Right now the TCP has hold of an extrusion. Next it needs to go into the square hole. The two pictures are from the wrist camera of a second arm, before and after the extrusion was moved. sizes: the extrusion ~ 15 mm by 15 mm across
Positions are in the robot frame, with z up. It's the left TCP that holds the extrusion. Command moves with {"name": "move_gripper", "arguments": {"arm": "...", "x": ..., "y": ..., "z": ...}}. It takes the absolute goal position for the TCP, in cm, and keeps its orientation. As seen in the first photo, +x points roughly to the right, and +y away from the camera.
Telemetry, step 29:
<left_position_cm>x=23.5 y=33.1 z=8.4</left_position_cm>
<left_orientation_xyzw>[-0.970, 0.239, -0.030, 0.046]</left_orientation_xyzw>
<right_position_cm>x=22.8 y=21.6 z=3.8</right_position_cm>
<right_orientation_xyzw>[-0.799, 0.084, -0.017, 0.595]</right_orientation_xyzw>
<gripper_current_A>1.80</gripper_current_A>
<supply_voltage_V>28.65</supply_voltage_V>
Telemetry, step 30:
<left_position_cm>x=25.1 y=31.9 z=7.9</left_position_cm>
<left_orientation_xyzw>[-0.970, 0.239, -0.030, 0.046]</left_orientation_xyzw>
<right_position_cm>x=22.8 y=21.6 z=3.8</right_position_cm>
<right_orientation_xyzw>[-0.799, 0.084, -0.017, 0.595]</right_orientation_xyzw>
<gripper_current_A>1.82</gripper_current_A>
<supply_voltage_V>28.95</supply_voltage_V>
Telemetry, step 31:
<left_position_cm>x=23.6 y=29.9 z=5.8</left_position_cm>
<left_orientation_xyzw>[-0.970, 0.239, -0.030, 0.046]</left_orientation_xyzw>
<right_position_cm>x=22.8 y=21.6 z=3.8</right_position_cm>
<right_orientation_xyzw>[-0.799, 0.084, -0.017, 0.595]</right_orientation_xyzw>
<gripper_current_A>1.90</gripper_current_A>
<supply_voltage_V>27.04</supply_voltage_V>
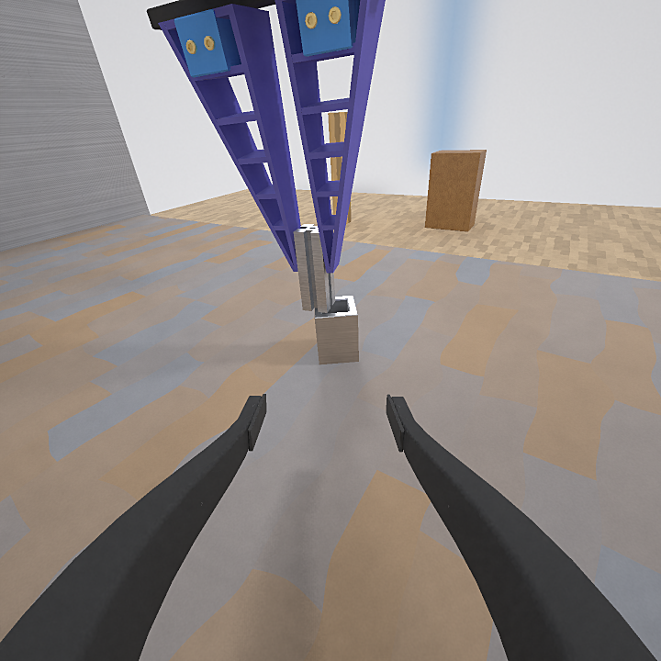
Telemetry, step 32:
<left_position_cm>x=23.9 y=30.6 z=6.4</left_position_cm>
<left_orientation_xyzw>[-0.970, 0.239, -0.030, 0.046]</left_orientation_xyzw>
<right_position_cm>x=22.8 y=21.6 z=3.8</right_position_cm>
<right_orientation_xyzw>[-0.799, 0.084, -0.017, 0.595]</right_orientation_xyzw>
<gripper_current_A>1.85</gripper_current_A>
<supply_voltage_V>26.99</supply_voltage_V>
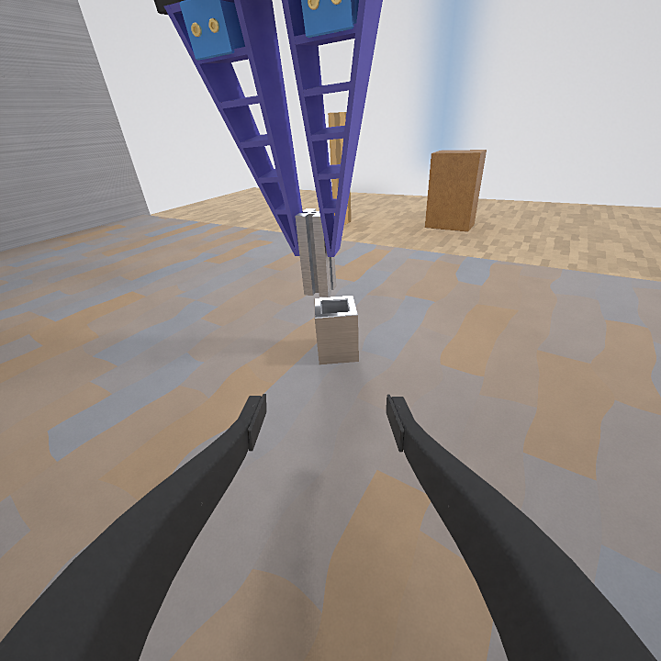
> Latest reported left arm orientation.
[-0.970, 0.239, -0.030, 0.046]
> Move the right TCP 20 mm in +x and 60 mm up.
{"name": "move_gripper", "arguments": {"arm": "right", "x": 24.8, "y": 21.6, "z": 9.8}}
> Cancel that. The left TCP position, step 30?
x=25.1 y=31.9 z=7.9
